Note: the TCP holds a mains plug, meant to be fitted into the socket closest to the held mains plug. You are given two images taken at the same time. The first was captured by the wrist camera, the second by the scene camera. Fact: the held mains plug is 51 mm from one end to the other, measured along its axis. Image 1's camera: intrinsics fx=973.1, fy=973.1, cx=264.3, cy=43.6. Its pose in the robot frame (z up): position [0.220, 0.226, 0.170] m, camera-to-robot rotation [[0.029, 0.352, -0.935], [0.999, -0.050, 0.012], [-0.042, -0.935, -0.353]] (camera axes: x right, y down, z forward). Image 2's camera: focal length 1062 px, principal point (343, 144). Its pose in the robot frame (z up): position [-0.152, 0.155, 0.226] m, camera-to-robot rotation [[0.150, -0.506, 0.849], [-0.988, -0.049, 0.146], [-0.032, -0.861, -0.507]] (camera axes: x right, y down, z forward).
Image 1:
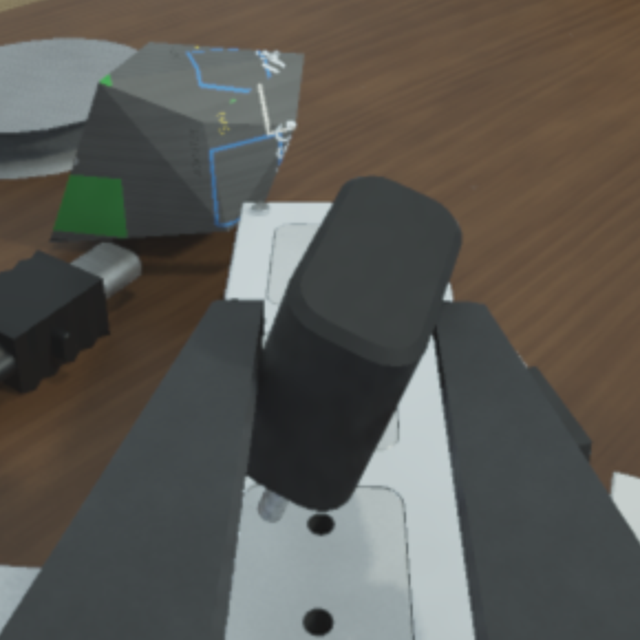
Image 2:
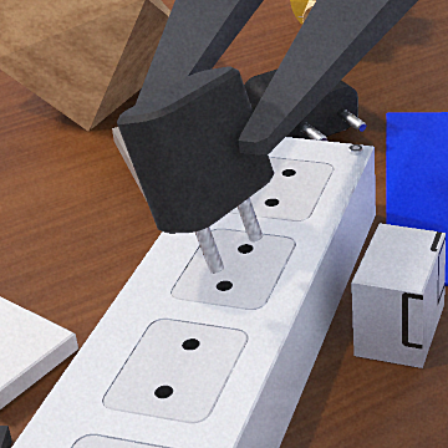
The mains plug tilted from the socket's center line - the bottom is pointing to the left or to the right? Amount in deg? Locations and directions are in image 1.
17.5° left

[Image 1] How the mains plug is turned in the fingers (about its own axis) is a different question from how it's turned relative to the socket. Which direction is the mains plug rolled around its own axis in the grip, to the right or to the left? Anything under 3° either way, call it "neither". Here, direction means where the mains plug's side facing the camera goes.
Left

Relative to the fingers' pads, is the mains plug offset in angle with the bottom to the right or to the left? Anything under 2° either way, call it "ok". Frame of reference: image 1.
Left

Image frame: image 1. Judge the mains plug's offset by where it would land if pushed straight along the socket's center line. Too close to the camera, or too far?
Too far.

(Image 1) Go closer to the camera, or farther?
Closer.

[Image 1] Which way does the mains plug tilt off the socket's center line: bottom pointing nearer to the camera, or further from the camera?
Further

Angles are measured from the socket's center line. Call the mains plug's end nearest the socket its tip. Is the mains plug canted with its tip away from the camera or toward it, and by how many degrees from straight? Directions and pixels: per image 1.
Tip away from the camera, 10.1°

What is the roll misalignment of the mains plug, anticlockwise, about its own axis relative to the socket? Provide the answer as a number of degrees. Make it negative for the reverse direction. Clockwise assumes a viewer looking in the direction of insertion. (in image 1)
-16.3
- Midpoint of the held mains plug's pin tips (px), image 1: (288, 468)
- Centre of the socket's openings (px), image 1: (319, 570)
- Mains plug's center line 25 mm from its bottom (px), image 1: (331, 371)
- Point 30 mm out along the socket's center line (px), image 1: (315, 427)
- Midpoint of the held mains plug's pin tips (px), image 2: (237, 254)
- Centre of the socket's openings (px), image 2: (235, 266)
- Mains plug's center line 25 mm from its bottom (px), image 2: (209, 176)
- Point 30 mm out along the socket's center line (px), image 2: (226, 183)
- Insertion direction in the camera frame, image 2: [0.03, 0.86, 0.51]
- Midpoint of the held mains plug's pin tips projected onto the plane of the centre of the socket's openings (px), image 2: (240, 288)
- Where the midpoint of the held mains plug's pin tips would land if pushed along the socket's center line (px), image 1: (291, 522)
